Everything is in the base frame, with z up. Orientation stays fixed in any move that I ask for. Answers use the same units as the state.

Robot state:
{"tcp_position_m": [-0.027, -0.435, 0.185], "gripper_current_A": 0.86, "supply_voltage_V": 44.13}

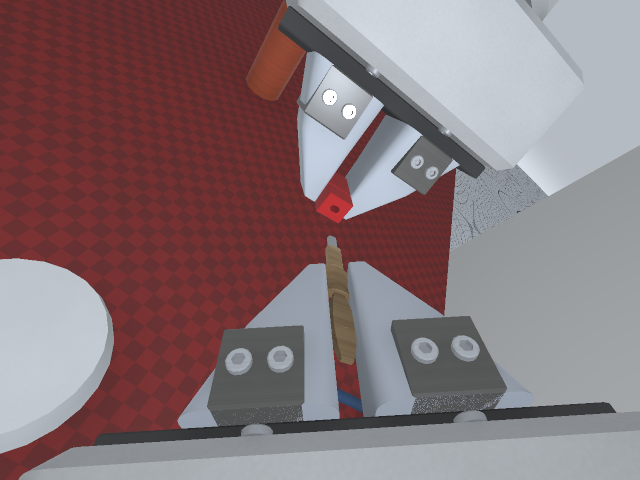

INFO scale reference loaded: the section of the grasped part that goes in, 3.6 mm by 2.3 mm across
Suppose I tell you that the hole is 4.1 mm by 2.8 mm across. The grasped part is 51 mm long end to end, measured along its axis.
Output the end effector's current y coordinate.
-0.435 m

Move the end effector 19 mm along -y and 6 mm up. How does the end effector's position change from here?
[0.000, -0.019, 0.006]
